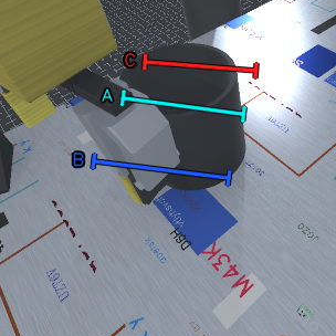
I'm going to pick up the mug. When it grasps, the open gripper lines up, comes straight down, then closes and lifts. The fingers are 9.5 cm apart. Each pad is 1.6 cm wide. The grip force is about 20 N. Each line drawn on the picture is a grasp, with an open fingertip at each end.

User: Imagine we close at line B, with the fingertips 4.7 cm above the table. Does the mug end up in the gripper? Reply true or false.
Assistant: true
